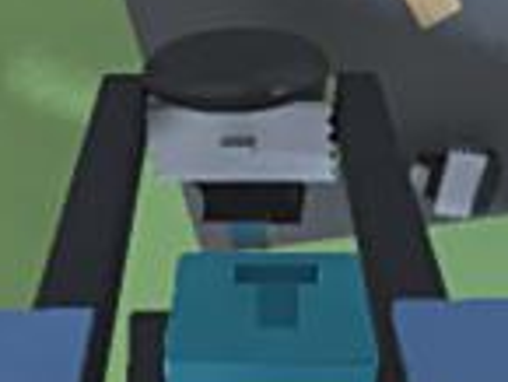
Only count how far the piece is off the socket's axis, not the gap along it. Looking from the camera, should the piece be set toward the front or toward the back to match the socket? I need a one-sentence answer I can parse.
It should be set toward the front.
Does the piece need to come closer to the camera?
Yes.
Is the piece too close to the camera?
No.
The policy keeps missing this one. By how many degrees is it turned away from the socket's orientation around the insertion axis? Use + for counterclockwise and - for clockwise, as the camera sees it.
-8°
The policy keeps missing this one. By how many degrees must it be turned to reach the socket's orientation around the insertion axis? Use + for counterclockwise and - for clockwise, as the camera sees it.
8°
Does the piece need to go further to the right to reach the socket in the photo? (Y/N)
Y
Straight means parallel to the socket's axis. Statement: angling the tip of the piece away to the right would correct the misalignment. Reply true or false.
false
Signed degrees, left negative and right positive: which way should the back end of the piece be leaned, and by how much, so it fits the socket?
+6°
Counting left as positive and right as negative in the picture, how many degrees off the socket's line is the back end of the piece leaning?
6°
